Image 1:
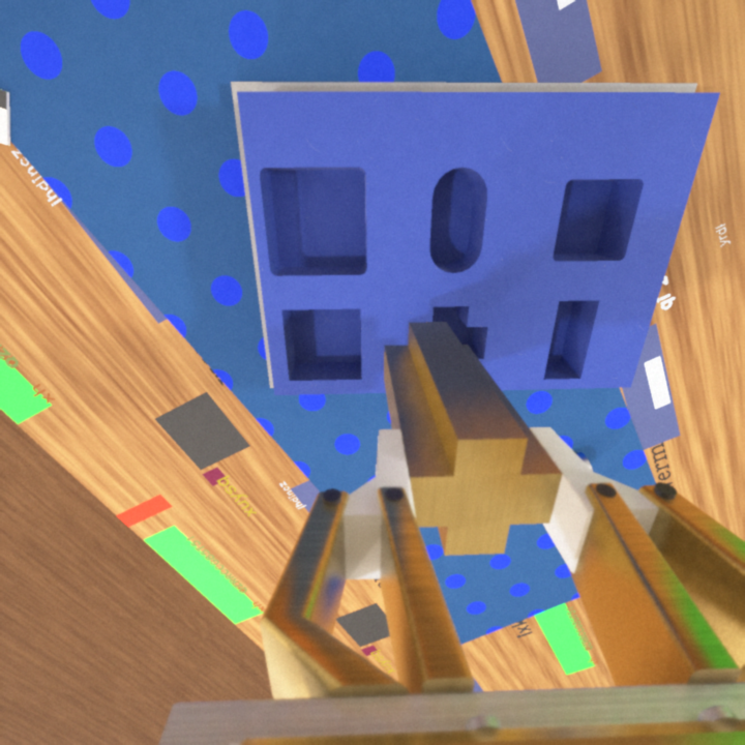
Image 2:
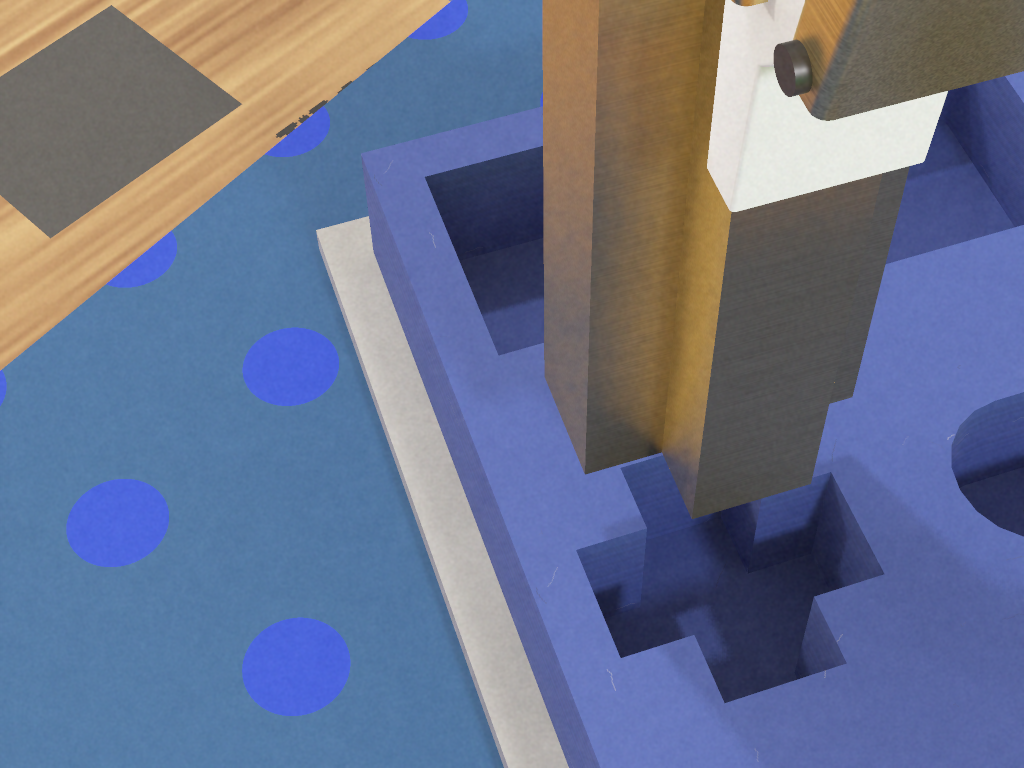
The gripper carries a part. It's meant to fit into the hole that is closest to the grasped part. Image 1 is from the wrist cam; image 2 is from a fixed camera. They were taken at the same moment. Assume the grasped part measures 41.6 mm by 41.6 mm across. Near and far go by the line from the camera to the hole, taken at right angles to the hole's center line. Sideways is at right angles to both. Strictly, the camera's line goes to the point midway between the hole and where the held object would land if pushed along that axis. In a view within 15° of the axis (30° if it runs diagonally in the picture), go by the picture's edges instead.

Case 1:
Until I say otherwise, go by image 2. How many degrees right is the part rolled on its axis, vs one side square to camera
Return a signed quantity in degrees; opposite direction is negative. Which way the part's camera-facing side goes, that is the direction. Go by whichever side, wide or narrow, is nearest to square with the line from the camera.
27.1

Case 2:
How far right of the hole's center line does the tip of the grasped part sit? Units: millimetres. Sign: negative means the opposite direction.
-8.4

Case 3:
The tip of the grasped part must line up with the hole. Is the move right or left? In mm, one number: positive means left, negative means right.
-8.4

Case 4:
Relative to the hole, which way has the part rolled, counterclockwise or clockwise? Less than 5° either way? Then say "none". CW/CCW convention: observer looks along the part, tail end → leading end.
none

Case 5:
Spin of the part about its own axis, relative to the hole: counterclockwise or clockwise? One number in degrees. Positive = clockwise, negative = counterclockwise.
0.6

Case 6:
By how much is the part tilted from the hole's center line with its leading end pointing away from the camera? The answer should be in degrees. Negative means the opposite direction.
0.4

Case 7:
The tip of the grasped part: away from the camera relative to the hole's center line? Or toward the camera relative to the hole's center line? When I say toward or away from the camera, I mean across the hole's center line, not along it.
Away

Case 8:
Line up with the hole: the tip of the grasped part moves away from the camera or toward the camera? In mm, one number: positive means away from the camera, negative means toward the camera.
-14.8

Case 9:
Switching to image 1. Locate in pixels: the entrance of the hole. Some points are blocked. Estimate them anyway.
(448, 343)

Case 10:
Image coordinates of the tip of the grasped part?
(424, 361)

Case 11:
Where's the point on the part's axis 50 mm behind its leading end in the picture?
(445, 412)

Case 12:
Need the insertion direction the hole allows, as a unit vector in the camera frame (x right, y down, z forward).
[-0.04, -0.42, 0.91]

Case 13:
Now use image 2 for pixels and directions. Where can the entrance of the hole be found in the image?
(729, 562)

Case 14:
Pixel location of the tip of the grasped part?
(697, 386)

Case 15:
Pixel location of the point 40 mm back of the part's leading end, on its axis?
(718, 210)

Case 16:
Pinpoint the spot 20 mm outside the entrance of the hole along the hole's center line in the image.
(740, 493)

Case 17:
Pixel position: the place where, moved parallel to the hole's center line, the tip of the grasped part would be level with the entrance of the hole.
(687, 473)

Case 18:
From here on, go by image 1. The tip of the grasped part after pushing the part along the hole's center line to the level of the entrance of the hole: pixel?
(418, 344)
